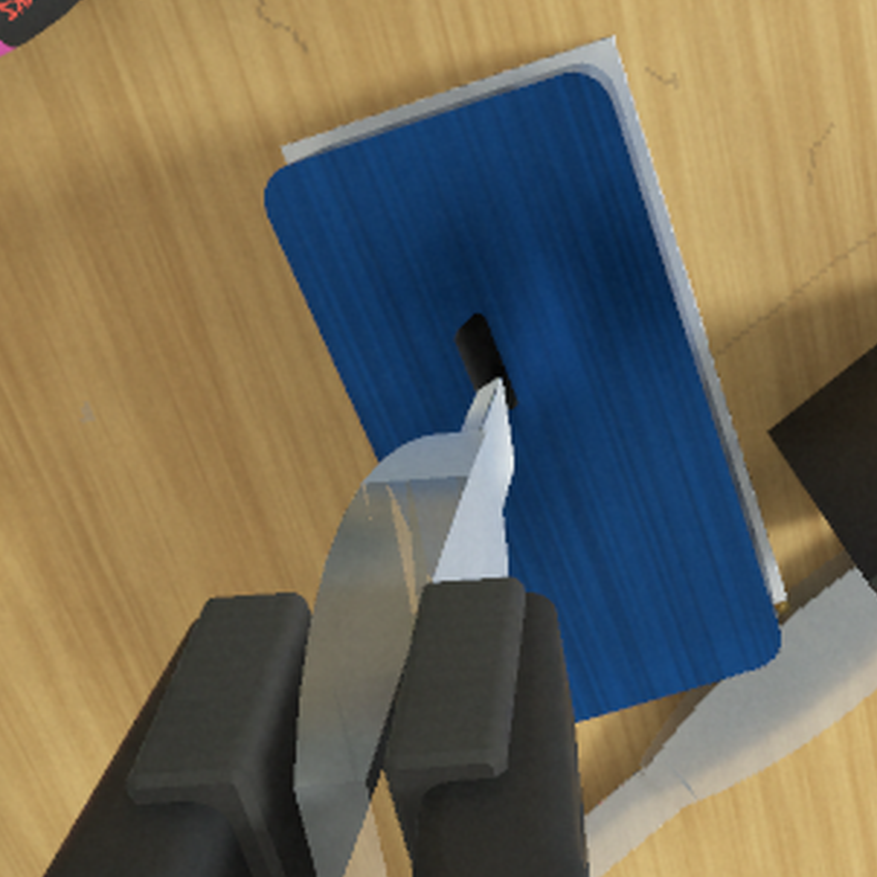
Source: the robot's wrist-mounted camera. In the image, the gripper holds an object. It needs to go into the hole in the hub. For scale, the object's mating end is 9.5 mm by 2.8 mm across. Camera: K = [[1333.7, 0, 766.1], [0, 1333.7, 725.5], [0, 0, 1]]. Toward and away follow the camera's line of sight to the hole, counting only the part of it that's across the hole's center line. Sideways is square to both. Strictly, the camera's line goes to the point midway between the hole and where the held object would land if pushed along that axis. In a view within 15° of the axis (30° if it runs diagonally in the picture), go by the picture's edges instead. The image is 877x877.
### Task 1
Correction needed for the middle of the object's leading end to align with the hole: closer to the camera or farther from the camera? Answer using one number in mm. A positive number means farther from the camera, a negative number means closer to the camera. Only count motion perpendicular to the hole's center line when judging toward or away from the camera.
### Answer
-4

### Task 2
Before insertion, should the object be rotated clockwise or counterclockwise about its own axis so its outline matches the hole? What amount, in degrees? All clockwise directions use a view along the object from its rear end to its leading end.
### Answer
13° counterclockwise

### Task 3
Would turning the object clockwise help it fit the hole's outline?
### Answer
No.

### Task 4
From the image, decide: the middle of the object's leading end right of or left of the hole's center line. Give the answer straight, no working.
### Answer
Right

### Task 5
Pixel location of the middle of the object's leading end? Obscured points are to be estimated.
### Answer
[495, 422]

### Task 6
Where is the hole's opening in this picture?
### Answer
[484, 365]

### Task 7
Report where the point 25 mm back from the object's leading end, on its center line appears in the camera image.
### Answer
[467, 501]

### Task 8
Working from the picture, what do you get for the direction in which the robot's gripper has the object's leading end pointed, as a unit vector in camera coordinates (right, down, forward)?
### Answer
[-0.08, -0.48, 0.87]

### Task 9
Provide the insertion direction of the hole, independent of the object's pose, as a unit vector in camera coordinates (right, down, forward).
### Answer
[-0.08, -0.48, 0.87]

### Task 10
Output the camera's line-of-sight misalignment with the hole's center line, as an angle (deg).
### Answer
15

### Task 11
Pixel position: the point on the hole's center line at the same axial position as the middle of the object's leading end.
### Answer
[478, 379]

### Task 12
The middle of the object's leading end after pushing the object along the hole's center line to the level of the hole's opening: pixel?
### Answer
[500, 406]
